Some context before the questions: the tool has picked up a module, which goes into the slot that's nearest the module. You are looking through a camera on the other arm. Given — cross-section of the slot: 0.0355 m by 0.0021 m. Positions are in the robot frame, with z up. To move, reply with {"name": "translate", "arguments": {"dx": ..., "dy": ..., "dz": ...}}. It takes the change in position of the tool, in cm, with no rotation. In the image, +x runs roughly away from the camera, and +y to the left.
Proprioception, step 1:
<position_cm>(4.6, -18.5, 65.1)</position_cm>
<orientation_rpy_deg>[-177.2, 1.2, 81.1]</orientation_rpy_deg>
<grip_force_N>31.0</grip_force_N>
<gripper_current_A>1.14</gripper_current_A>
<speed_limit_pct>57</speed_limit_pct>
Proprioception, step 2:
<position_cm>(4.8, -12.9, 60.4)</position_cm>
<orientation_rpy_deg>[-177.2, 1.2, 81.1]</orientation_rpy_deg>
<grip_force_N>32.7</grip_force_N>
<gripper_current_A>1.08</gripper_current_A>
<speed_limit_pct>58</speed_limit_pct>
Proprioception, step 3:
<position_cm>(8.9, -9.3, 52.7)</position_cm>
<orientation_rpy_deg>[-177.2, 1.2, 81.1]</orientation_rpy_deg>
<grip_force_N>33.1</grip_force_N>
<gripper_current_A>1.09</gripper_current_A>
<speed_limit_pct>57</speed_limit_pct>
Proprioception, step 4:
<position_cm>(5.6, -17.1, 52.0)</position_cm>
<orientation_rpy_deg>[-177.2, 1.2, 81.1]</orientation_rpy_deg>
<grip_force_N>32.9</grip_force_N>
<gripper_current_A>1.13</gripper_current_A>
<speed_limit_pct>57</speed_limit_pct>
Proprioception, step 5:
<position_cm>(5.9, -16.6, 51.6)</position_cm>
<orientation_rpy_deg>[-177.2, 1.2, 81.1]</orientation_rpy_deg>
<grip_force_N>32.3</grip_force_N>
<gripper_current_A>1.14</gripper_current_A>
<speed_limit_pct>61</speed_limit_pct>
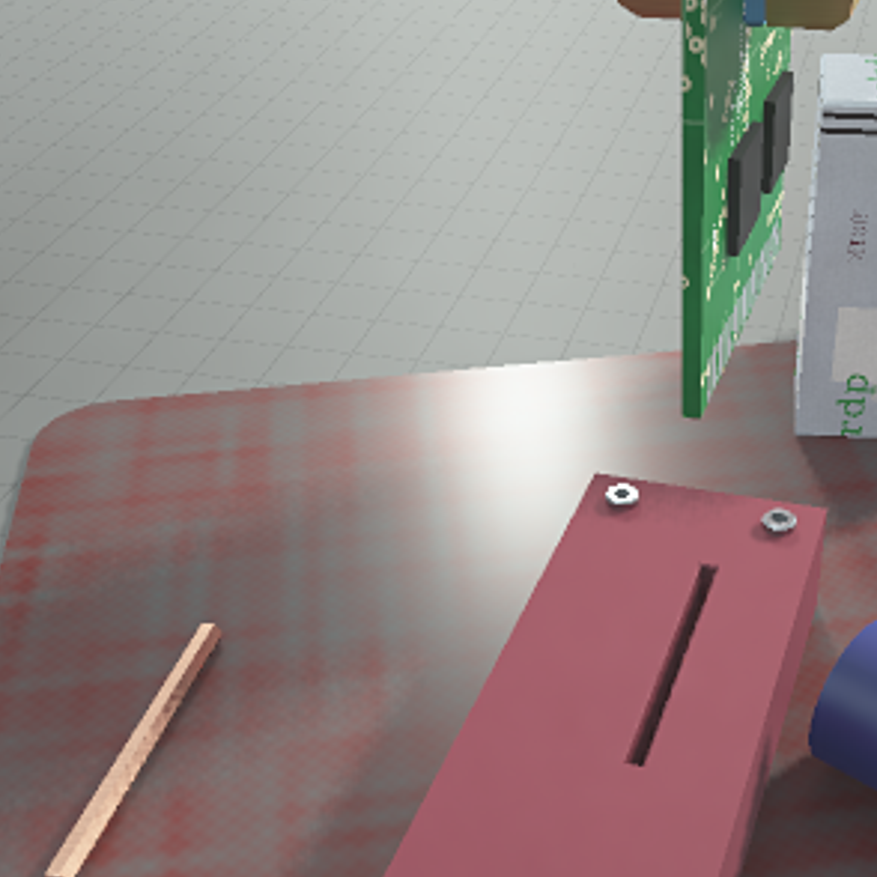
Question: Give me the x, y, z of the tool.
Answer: (5.9, -16.6, 51.6)
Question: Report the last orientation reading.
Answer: [-177.2, 1.2, 81.1]
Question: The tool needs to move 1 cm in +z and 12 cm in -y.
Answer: {"name": "translate", "arguments": {"dx": 0.0, "dy": -12.0, "dz": 1.0}}
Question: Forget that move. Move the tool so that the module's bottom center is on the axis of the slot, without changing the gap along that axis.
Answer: {"name": "translate", "arguments": {"dx": 0.3, "dy": 0.6, "dz": 0.0}}
